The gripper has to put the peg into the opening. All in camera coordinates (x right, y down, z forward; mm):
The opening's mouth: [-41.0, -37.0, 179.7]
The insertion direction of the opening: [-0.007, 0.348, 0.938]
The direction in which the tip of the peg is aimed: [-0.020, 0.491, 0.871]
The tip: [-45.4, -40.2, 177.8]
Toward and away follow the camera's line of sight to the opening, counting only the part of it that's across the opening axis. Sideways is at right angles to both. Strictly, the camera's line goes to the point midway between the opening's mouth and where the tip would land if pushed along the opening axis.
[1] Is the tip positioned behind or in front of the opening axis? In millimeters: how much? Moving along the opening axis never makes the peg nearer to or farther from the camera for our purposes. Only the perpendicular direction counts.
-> Behind, 3.9 mm

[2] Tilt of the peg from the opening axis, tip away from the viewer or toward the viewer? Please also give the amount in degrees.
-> Toward, 8°

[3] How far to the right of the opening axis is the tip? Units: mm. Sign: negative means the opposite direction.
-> -3.1

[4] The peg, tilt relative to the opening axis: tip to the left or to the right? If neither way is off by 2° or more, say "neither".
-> Left
